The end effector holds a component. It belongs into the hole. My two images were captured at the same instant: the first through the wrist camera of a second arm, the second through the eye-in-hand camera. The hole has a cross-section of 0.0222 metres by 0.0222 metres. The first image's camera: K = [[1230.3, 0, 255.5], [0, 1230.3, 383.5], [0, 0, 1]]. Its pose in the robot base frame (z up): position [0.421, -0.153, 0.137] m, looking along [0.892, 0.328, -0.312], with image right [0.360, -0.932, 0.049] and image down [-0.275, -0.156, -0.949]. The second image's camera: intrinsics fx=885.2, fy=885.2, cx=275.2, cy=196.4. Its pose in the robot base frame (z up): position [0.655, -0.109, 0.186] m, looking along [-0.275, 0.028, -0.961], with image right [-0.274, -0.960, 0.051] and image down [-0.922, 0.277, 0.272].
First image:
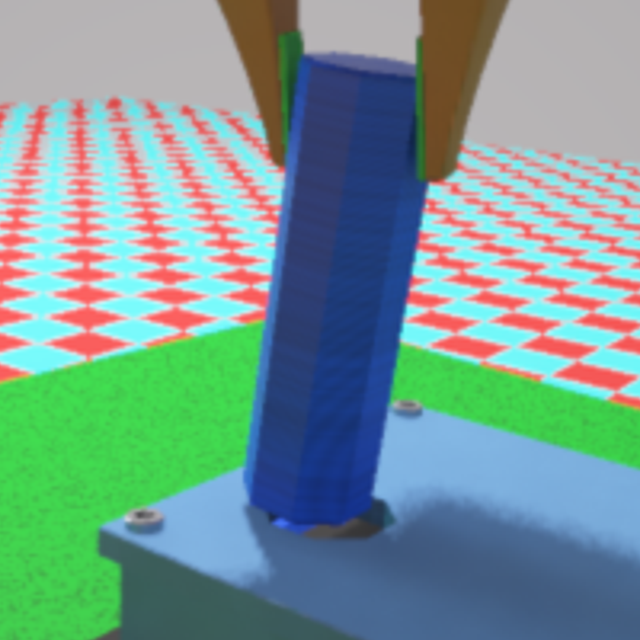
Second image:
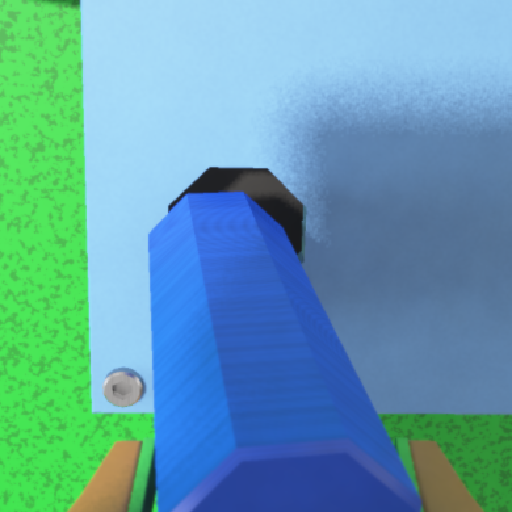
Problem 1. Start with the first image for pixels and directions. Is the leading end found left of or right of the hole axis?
left
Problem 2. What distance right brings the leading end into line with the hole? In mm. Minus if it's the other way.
4
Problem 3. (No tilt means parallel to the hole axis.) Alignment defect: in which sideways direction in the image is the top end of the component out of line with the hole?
Right
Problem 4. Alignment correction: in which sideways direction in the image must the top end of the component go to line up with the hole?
Left
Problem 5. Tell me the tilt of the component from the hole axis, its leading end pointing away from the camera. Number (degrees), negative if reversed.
3.1
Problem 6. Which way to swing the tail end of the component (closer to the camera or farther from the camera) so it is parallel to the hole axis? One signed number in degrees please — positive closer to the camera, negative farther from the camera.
-3.1
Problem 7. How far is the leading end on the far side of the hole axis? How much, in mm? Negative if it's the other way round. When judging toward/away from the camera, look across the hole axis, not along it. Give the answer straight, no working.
0
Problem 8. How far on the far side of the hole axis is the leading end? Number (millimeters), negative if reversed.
0
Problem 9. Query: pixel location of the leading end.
(305, 497)
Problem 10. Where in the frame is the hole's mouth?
(329, 511)
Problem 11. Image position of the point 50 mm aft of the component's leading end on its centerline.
(349, 219)
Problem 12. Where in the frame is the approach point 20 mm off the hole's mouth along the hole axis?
(337, 403)
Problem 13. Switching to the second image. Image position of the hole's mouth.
(237, 234)
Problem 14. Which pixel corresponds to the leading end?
(216, 255)
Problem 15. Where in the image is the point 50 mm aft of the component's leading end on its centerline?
(255, 412)
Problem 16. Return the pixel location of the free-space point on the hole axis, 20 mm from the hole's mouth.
(238, 278)
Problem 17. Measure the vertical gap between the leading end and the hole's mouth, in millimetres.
3 mm
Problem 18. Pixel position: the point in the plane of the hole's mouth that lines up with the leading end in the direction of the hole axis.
(216, 250)
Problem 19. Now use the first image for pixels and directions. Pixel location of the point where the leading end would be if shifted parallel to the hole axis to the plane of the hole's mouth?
(304, 510)
